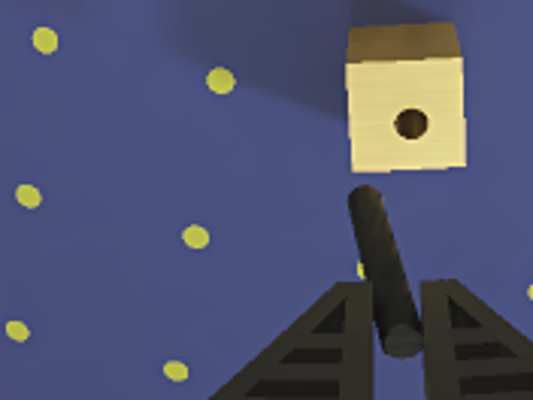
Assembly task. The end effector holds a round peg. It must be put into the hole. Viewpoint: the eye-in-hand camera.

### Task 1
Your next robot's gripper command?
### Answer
Tilt the round peg's back end 7 degrees left, pivoting on its leading end. Shift the round peg 8.2 mm right and 8.2 mm closer to the camera. Then push it straight in.
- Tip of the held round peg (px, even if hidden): [364, 199]
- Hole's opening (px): [411, 123]
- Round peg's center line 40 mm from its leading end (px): [398, 325]
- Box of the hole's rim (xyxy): [394, 108, 428, 139]
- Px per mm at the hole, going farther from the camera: 5.2
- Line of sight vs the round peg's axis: 27 degrees
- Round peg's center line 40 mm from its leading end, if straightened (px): [360, 327]
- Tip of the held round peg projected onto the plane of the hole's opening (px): [365, 166]
